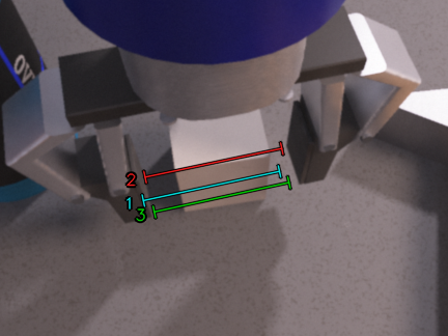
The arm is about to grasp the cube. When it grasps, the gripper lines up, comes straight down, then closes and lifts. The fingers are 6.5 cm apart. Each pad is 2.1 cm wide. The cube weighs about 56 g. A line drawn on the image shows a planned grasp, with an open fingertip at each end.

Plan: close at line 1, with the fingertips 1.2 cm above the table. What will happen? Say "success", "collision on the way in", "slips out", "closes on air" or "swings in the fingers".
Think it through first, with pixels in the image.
Open fingertips: (143, 200) and (279, 171)
Way in: clear.
The fingers overlap it by 2.8 cm from their tips.
Width at the pads: 4.0 cm
Once gripped, the pads press on it head-on.
Weight: about 56 g
Center of mass: (217, 148), 1.5 cm horizontally from the middle of where it's gripped
The pads can hold that.
Answer: success
